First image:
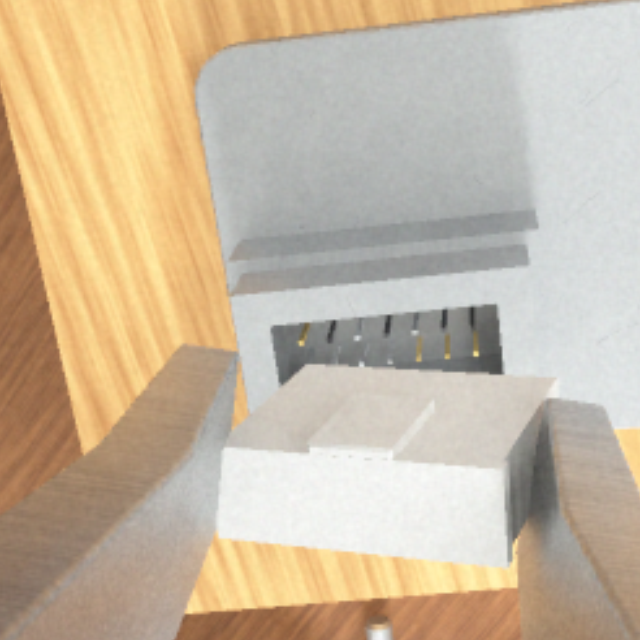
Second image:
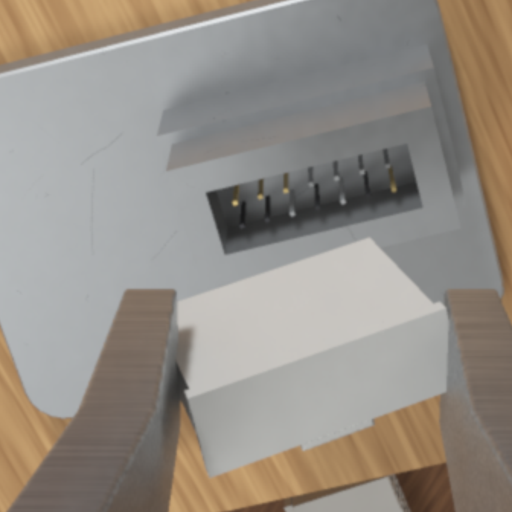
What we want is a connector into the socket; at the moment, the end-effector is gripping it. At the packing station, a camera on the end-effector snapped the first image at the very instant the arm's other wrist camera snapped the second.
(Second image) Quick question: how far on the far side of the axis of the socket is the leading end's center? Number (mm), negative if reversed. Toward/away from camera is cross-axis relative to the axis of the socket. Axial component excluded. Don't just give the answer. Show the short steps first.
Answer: The second image: leading end at (270, 306), socket at (314, 200)
The first image: leading end at (431, 410), socket at (387, 352)
Let g be the gap along the axis, d the offset away from the second image's camera, and s the offset to the right in the second image
s ≈ -6.7 mm
In the second image it looks 14.7 mm out along the axis: 0.4 g + 0.91 d + 0.03 s = 14.7
In the first image it looks 6.3 mm out along the axis: 0.34 g - 0.94 d + 0.02 s = 6.3
Solving: g = 29.0 mm, d = 3.6 mm
=> +3.6
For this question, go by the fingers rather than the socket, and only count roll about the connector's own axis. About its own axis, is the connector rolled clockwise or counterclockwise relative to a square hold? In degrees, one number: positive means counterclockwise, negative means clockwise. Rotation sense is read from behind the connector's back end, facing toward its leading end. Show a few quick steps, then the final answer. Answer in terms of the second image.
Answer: Across its leading end, its midline runs from (160, 344) to (376, 270)
Square in the fingers, that would run from (157, 320) to (378, 293)
So it's rolled about 13° counterclockwise
=> +13
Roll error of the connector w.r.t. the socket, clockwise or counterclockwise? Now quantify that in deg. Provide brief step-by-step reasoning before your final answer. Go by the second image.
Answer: Across its leading end, its midline runs from (160, 344) to (376, 270)
Matched to the socket, that would run from (162, 348) to (375, 266)
So it's rolled about 3° clockwise
=> clockwise, 3°
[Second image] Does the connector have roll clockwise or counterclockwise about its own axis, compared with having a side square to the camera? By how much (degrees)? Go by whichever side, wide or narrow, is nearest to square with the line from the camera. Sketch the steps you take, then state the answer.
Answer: Across its leading end, its midline runs from (160, 344) to (376, 270)
Square to the camera, that would run from (175, 373) to (363, 240)
So it's rolled about 18° clockwise
=> clockwise, 18°
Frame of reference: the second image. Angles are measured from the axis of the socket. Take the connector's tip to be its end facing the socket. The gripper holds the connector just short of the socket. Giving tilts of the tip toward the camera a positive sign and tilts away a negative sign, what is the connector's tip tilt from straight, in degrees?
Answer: -4°
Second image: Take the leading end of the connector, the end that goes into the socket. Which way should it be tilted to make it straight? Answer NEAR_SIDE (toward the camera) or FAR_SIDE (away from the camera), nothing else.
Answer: NEAR_SIDE
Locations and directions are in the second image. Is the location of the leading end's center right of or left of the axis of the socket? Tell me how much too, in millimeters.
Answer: left, 6.7 mm
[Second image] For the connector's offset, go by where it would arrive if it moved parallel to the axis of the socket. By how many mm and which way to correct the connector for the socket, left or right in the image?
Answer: 6.7 mm right
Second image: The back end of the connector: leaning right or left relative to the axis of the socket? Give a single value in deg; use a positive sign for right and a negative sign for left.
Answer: +17
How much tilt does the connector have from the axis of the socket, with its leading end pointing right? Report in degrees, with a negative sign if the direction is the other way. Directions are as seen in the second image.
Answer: -17
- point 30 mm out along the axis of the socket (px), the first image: (374, 433)
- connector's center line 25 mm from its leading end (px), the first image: (358, 498)
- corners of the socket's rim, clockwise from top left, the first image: (269, 326), (497, 303), (504, 378), (281, 399)
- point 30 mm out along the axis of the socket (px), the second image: (317, 287)
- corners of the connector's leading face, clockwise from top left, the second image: (151, 309), (368, 236), (383, 303), (170, 377)
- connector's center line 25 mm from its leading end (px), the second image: (324, 386)
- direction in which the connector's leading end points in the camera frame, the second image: [-0.29, -0.27, 0.92]
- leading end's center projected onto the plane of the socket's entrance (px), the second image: (272, 221)
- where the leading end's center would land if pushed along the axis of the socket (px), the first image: (436, 335)
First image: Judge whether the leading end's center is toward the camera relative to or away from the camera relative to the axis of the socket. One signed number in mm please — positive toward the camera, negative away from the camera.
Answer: +3.5
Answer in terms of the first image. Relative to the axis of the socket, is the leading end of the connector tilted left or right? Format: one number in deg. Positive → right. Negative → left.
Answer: +17
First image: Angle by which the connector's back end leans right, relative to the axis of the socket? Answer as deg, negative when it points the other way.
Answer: -17
